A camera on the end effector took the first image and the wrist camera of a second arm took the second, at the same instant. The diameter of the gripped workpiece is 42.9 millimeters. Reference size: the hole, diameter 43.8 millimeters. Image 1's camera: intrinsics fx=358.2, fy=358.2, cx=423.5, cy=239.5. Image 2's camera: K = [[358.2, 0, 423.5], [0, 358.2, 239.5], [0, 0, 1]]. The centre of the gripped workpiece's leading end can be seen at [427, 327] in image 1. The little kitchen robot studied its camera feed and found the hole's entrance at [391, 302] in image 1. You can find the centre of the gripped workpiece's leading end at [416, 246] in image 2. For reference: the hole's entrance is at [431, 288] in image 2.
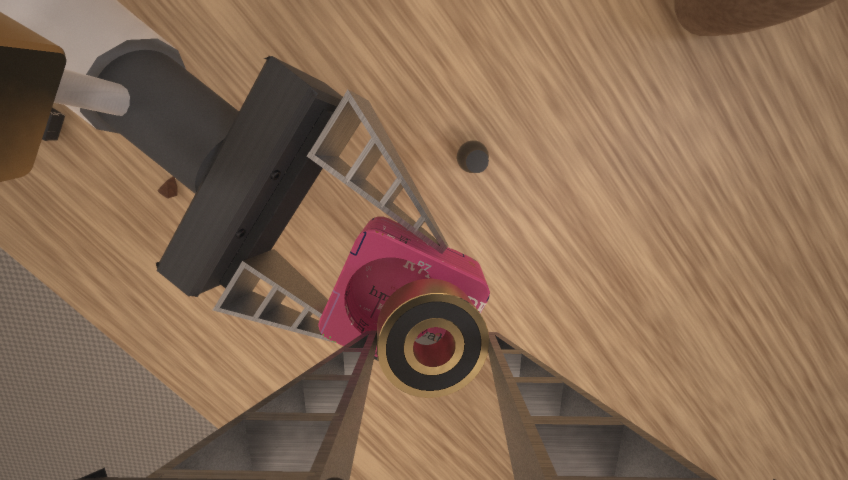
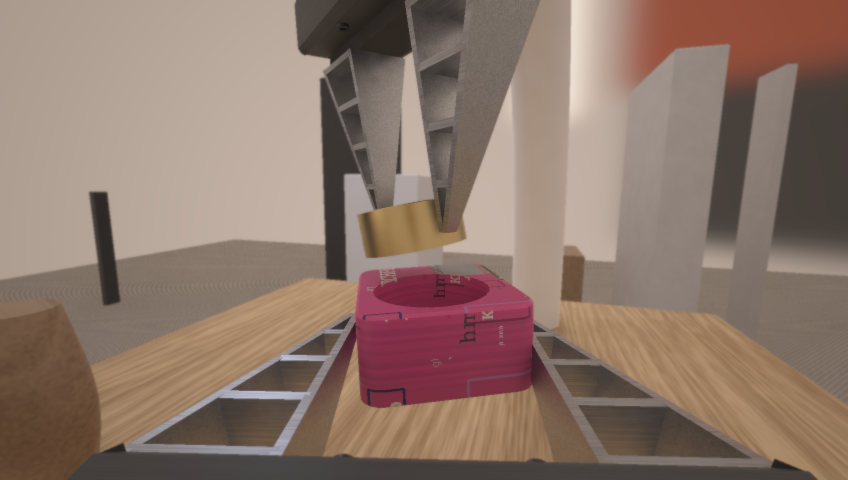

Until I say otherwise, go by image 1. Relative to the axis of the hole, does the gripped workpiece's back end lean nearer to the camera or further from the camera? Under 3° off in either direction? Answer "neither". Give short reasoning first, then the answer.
Leading end at [427, 327]
10 mm back along its center line: [431, 337]
If it were straight, that would be at [427, 339]
The difference has a component of 2.2 px nearer to the camera
At about 2.23 px/mm, that's 2.2 / 2.23 = 1.0 mm
Its back end leans asin(1.0 / 10) = 6° that way, so its leading end points further from the camera
Final answer: Nearer

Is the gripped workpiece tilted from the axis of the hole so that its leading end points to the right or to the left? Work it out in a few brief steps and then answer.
Leading end at [427, 327]
10 mm back along its center line: [431, 337]
If it were straight, that would be at [427, 339]
The difference has a component of 3.5 px to the right
At about 2.52 px/mm, that's 3.5 / 2.52 = 1.4 mm
Its back end leans asin(1.4 / 10) = 8° that way, so its leading end points to the left
Final answer: Left

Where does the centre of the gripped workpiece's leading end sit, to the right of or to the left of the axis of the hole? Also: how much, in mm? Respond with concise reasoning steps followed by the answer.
Leading end at [427, 327], hole at [391, 302]
Gap along the axis ≈ 13.4 mm
Pushed straight in, it lands at [428, 312]
Its miss has a component of 36.9 px to the right
Scale that way ≈ 2.18 px/mm
Offset = 36.9 / 2.18 = 16.9 mm
Final answer: Right, 16.9 mm

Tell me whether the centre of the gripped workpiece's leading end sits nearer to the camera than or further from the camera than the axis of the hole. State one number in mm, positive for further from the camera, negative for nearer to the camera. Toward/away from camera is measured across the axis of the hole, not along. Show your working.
Image 1: leading end at [427, 327], hole at [391, 302]
Image 2: leading end at [416, 246], hole at [431, 288]
Let g be the gap along the axis, d the offset away from image 1's camera, and s the offset to the right in image 1
s ≈ 16.9 mm
In image 1 it looks 6.6 mm out along the axis: 0.45 g + 0.89 d - 0.1 s = 6.6
In image 2 it looks 17.3 mm out along the axis: 0.96 g + 0.13 d + 0.25 s = 17.3
Solving: g = 13.3 mm, d = 2.6 mm
Final answer: 2.6
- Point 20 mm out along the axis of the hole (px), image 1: [386, 324]
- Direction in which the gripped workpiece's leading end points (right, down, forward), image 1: [-0.13, -0.19, 0.97]
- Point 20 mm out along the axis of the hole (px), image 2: [429, 236]
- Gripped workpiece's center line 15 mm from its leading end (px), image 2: [409, 211]
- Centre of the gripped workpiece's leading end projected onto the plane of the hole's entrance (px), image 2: [417, 277]

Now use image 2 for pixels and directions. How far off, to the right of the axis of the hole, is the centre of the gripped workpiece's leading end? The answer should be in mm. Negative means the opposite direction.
-5.3

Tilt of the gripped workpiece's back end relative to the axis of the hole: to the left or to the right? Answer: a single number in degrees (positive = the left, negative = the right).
9

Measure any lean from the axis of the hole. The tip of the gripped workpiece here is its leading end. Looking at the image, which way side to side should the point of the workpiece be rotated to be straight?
Left
